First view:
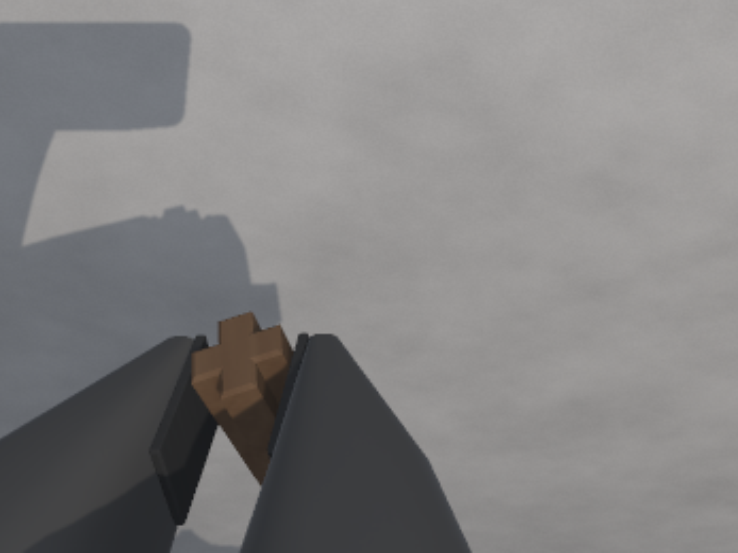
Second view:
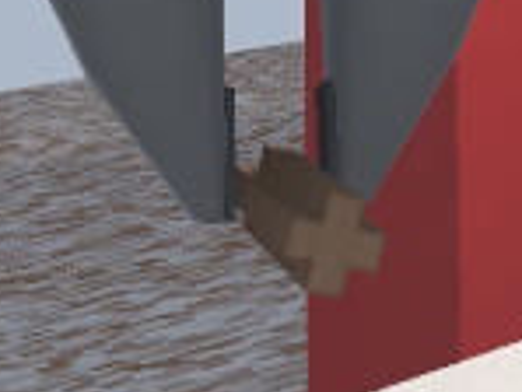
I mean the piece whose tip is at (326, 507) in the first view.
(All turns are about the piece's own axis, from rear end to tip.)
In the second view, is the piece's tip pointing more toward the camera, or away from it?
toward
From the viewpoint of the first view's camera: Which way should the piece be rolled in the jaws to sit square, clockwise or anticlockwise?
clockwise
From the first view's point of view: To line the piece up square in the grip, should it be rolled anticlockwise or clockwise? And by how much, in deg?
16° clockwise
